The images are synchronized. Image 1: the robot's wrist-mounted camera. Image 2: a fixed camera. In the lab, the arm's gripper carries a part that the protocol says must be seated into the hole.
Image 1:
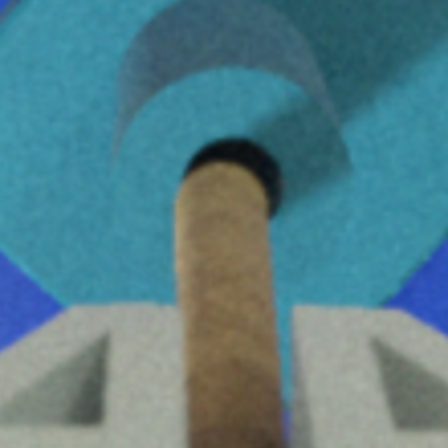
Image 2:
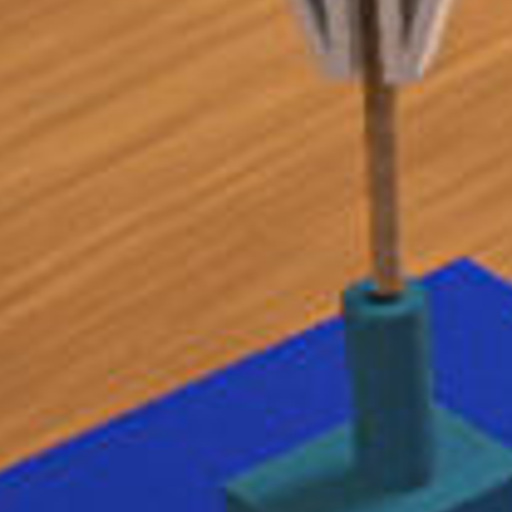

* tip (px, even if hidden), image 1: [220, 203]
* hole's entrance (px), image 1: [232, 187]
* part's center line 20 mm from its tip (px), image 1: [227, 334]
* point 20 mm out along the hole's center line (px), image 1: [244, 263]
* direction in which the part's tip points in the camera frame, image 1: [0.00, -0.24, 0.97]
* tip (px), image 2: [388, 290]
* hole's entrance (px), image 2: [383, 295]
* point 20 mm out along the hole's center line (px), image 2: [373, 179]
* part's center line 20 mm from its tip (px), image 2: [382, 167]
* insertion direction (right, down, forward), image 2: [0.01, 0.88, 0.48]
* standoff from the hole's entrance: 0.4 mm
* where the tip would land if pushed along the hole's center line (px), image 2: [388, 293]
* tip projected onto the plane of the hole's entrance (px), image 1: [220, 202]
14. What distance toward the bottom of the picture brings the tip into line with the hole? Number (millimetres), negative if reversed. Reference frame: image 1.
-0.8
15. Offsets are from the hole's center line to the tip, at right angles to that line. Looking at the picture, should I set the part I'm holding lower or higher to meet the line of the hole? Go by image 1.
higher
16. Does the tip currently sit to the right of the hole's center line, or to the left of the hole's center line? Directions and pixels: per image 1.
left
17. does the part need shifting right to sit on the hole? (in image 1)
yes
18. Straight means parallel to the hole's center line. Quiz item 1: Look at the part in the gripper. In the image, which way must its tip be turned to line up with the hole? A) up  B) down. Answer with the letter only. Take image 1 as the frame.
B
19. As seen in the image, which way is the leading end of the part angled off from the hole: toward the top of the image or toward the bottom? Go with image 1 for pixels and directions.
top
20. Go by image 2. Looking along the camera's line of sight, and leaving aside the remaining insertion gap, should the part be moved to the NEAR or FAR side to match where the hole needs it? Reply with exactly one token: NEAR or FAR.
NEAR
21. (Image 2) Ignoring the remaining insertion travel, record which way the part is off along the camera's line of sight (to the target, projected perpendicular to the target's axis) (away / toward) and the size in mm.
Away, 0.6 mm
